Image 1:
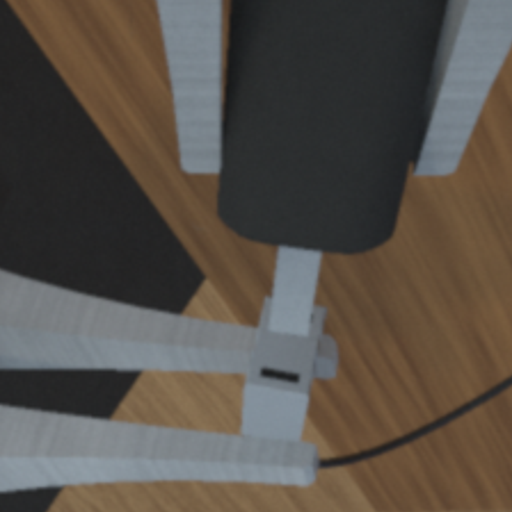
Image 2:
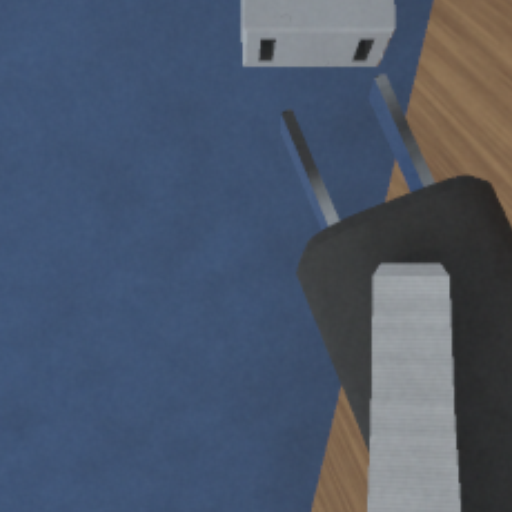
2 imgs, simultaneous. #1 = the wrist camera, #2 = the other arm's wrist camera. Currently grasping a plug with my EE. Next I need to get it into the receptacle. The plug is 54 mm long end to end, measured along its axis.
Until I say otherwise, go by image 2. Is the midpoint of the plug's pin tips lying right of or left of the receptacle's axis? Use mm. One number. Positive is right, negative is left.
+1.8
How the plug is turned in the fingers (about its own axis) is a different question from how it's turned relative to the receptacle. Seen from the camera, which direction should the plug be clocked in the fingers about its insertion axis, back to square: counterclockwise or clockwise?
counterclockwise
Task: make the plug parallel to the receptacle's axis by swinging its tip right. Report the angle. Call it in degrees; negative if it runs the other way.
+21
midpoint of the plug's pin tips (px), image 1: [292, 311]
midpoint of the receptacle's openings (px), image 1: [286, 344]
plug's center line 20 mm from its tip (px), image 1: [308, 197]
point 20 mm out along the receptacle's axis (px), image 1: [297, 270]
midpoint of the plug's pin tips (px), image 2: [330, 101]
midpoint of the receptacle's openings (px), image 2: [315, 50]
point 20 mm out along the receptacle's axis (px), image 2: [318, 196]
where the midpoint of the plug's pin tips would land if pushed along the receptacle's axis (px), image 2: [328, 50]
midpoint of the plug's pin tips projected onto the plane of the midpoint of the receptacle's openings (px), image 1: [288, 335]
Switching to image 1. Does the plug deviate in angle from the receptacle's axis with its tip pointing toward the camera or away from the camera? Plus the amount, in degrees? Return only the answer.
21 degrees toward
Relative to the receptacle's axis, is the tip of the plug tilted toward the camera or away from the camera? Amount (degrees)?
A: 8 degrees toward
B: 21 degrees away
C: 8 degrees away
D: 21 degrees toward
D
